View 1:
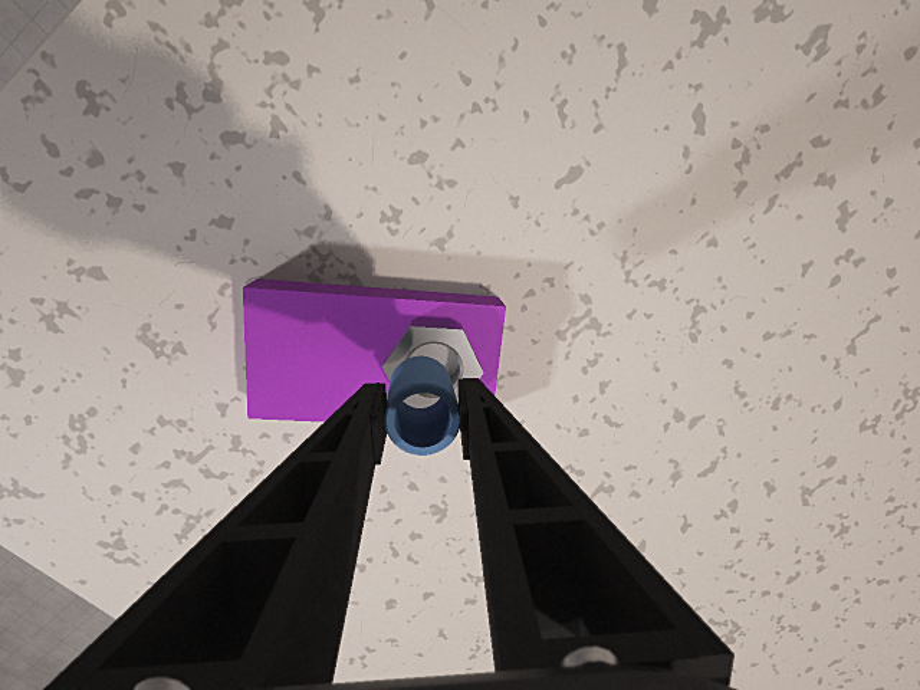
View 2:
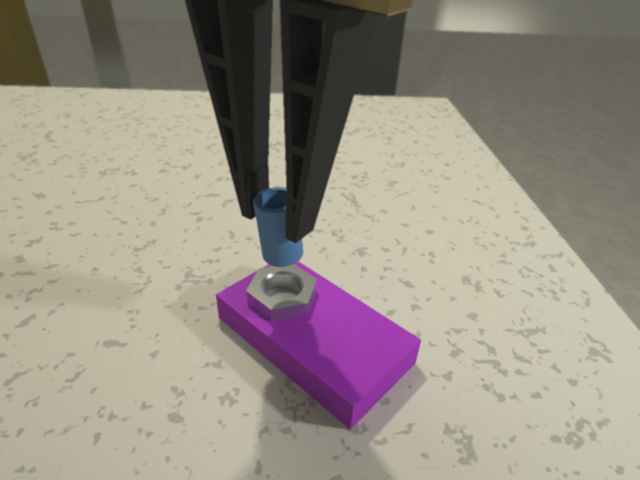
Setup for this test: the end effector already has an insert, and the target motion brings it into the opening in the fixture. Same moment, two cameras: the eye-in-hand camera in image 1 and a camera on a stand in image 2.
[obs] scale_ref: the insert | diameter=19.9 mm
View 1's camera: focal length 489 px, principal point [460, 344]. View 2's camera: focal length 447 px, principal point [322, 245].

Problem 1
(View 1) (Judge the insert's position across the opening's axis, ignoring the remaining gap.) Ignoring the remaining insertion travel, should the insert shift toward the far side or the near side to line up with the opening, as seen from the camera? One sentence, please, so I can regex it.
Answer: It should shift toward the far side.
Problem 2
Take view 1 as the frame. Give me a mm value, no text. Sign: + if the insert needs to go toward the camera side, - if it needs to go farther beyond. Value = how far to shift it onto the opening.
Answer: -5
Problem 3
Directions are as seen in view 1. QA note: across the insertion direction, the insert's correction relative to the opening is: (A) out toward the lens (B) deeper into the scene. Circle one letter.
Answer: B
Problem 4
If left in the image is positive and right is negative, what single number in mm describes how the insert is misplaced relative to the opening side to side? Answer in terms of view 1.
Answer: +5 mm
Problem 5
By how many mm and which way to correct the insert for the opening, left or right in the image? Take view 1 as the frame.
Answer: 5 mm right
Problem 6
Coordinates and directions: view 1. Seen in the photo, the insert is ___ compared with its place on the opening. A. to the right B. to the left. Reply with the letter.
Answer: B
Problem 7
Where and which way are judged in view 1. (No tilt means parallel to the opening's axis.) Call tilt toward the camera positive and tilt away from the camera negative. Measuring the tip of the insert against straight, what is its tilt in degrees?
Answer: -6°
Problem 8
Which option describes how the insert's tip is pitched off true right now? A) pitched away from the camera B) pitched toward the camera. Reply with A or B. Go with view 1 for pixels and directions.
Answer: A
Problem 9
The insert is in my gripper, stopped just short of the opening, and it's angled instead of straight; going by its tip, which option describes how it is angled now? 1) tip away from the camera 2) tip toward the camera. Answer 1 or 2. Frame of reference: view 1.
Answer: 1
